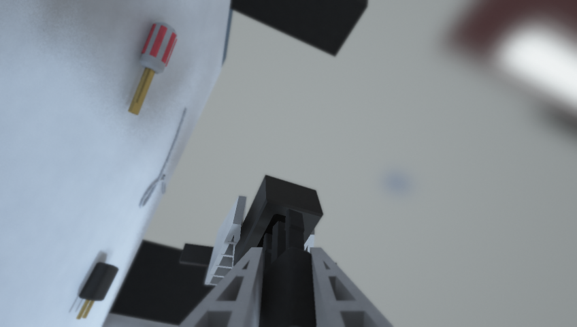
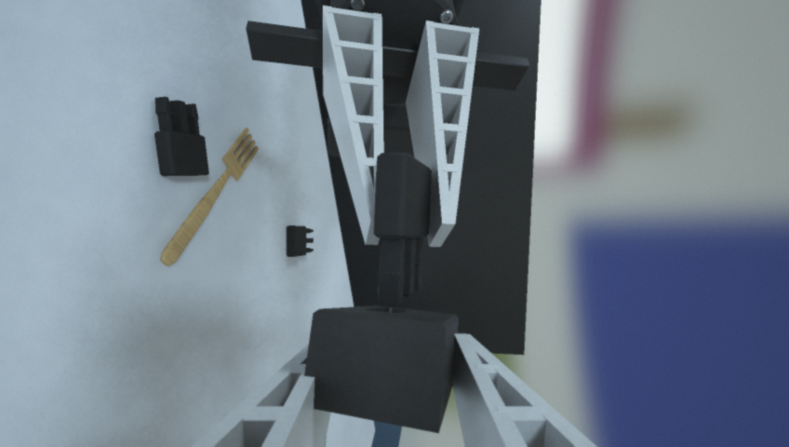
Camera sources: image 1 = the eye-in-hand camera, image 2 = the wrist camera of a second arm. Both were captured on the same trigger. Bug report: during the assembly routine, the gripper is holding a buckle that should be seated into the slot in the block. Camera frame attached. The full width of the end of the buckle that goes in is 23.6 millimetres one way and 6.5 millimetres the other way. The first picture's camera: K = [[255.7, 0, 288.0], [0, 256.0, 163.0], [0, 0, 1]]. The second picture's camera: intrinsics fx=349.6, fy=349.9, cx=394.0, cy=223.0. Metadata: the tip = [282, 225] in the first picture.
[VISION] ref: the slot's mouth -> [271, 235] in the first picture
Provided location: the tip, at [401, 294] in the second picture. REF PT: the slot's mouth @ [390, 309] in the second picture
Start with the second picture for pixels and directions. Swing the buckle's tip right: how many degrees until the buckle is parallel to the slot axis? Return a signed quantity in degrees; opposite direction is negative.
-3

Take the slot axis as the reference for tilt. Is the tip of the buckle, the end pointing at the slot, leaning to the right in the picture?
Yes

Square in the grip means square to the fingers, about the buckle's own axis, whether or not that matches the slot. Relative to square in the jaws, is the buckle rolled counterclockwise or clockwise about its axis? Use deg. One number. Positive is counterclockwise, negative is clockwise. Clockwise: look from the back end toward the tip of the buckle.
-30

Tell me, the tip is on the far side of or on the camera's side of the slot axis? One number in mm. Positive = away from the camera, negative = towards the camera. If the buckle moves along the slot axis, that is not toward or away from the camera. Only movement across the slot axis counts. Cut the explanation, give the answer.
10.5

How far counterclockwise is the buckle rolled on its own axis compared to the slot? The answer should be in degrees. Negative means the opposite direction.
-6

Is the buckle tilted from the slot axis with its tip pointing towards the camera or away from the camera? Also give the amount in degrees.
Away, 11 deg

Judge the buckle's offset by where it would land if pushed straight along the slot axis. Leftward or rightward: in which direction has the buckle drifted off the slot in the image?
Rightward
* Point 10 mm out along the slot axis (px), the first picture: [272, 253]
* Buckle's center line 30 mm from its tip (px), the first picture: [281, 303]
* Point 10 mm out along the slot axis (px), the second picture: [394, 272]
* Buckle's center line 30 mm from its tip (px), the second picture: [405, 194]
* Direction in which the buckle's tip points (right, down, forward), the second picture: [-0.04, 1.00, 0.00]
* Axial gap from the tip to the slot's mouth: 4.2 mm
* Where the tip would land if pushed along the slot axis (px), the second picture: [399, 309]
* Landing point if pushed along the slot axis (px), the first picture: [281, 218]
